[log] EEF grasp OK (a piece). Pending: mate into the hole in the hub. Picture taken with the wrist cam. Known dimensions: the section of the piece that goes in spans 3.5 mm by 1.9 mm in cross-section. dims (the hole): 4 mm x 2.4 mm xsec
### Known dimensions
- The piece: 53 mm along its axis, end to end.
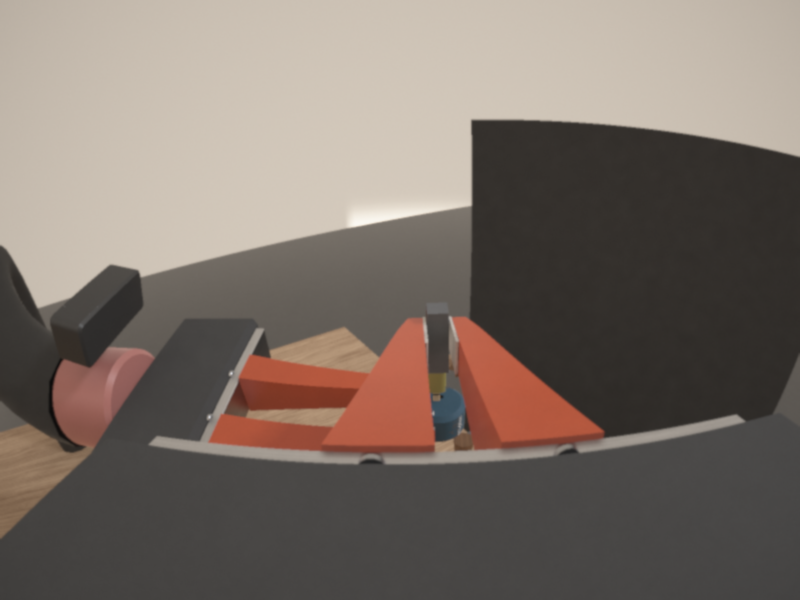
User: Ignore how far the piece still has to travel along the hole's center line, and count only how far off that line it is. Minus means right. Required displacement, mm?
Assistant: -1.5 mm

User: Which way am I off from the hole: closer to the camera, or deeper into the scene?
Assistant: Closer to the camera.
